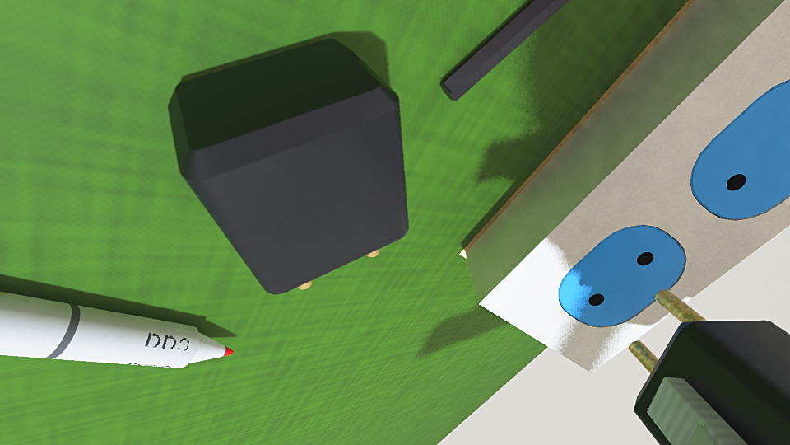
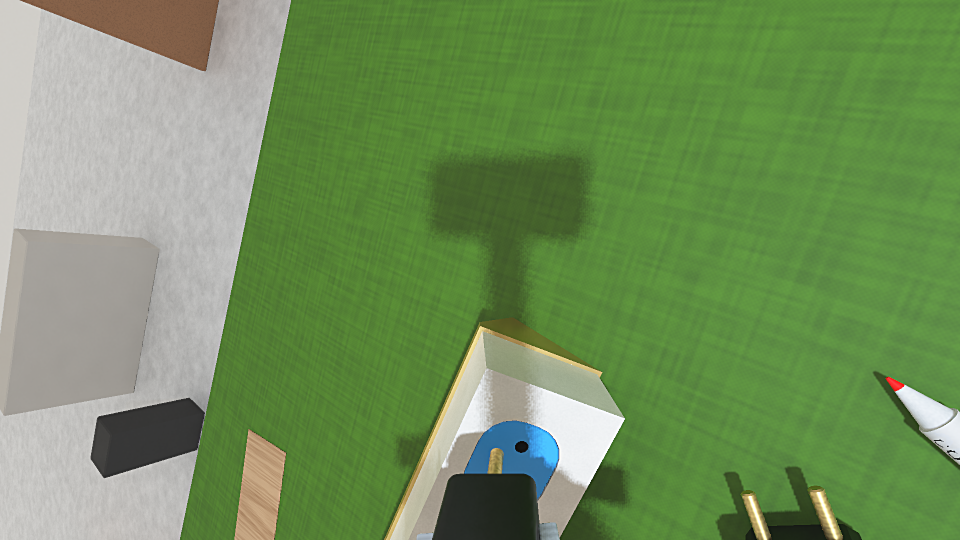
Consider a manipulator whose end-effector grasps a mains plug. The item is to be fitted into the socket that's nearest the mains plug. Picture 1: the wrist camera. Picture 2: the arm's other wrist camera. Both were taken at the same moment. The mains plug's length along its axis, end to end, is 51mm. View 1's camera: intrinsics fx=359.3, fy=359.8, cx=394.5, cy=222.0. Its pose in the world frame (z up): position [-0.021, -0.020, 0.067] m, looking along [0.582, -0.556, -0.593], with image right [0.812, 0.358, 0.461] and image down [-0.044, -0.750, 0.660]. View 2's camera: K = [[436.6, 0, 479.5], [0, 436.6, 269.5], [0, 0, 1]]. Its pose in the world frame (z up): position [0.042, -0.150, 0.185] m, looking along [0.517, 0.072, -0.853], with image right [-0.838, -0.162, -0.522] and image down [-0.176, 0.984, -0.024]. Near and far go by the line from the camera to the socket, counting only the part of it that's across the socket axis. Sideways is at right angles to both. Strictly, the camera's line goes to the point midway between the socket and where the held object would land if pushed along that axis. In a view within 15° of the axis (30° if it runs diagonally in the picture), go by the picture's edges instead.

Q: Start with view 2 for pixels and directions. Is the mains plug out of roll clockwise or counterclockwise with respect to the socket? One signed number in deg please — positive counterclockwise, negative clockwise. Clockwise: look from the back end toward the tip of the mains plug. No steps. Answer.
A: 29
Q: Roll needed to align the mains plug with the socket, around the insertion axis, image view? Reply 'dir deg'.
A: cw 29
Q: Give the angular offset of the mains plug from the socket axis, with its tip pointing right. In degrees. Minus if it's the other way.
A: 9
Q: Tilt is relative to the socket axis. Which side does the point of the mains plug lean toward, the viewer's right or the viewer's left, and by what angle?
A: The viewer's right, 9°
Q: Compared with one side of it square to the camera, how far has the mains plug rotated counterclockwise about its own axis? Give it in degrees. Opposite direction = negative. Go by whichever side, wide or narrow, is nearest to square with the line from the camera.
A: 11
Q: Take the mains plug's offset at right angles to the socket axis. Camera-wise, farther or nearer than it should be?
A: Nearer
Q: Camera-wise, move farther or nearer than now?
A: Farther
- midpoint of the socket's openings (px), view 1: (620, 280)
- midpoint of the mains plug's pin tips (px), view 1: (647, 320)
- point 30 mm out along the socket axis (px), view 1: (686, 353)
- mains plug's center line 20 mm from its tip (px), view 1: (707, 378)
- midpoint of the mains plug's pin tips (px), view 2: (500, 478)
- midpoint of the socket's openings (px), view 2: (510, 468)
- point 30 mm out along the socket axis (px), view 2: (521, 539)
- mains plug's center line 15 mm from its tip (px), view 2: (496, 513)
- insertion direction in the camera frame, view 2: [-0.04, -0.24, 0.97]
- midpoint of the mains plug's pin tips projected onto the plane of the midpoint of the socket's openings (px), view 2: (497, 455)
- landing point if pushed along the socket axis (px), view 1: (626, 296)
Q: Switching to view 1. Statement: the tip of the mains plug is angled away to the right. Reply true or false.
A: false
